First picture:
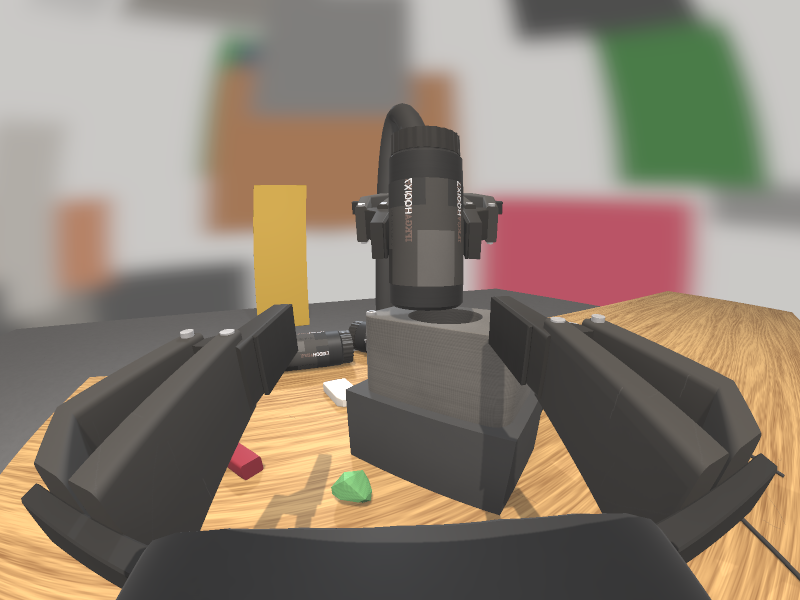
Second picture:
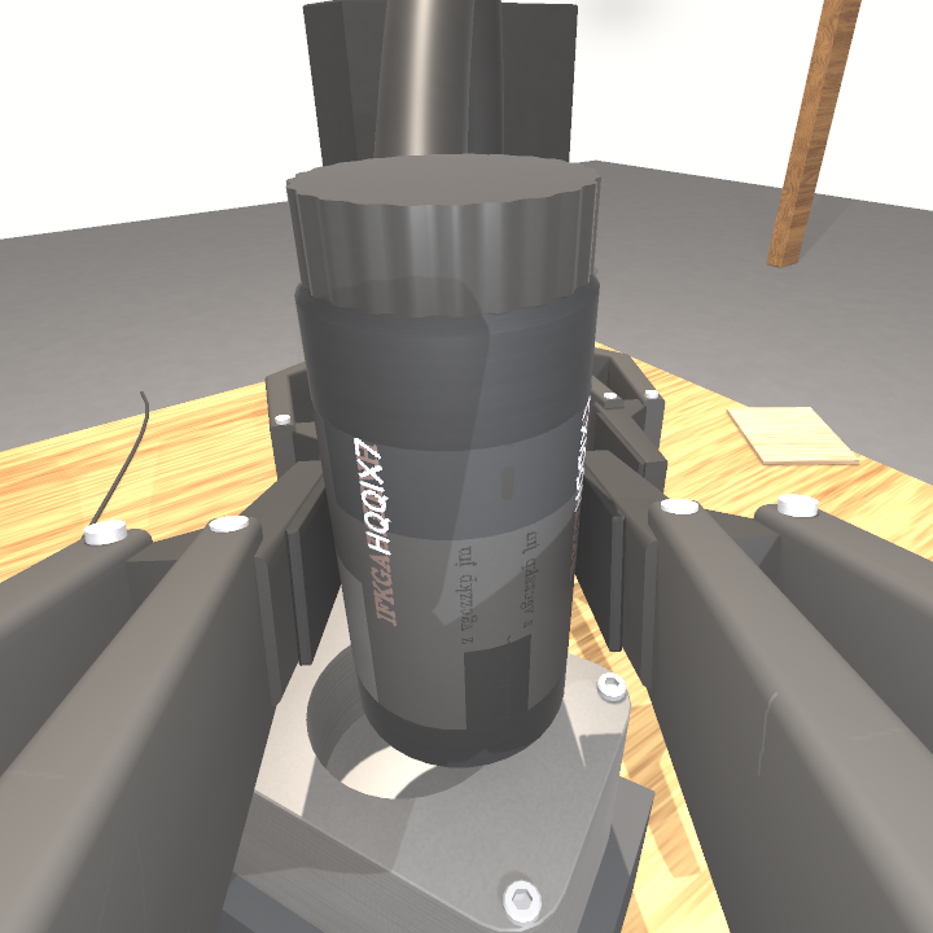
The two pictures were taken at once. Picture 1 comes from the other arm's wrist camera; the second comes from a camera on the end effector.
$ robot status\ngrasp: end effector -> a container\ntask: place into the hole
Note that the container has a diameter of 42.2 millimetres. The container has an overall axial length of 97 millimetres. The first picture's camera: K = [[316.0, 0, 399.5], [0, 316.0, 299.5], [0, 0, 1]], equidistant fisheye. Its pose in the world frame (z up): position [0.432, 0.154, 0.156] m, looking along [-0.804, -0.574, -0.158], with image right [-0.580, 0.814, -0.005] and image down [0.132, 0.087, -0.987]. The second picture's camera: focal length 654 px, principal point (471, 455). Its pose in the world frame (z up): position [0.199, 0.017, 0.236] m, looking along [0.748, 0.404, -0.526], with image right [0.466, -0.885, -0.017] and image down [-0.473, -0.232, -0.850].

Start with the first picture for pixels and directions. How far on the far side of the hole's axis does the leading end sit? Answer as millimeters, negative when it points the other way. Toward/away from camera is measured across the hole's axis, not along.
0
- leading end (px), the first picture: (426, 304)
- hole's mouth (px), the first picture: (445, 315)
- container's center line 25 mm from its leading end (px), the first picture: (426, 260)
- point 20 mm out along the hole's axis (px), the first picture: (445, 280)
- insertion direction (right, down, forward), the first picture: [0.01, 0.99, 0.16]
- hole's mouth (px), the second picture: (410, 699)
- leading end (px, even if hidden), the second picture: (462, 678)
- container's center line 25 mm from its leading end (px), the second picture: (459, 589)
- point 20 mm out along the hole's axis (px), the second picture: (403, 633)
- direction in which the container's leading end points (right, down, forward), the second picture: [0.02, 0.85, 0.53]
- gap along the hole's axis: 6 mm
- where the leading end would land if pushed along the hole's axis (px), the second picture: (463, 698)
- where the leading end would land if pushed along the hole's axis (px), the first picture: (426, 315)
